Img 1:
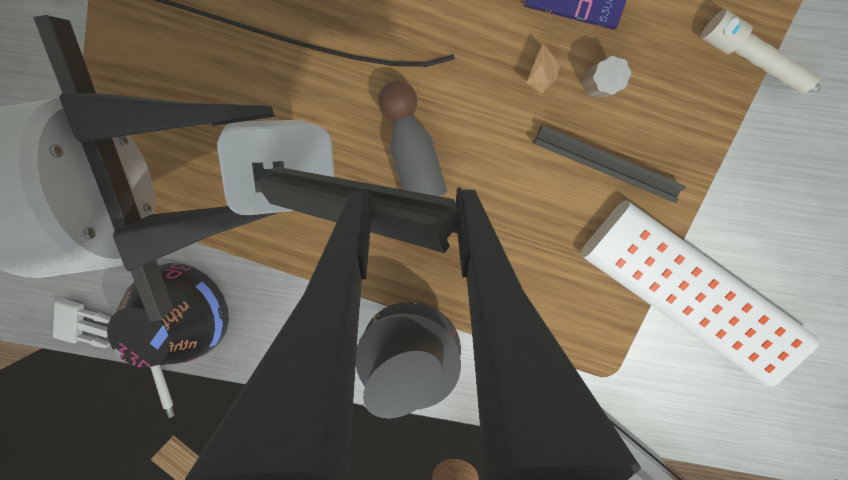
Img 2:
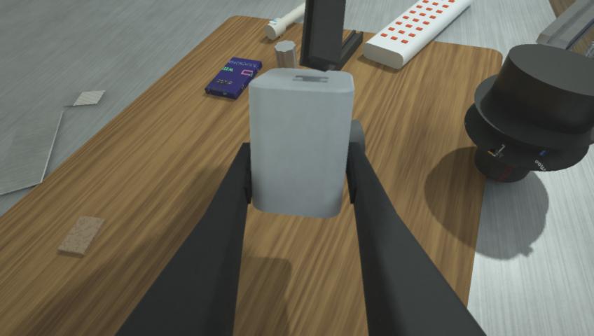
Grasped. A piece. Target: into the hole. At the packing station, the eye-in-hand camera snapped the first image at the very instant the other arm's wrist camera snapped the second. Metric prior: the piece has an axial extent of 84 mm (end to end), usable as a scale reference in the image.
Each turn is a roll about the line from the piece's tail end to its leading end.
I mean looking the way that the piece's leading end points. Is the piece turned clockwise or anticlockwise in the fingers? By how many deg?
29° anticlockwise
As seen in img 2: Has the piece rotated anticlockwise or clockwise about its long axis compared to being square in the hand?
Clockwise
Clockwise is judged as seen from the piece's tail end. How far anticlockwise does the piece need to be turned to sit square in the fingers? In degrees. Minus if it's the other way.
-29
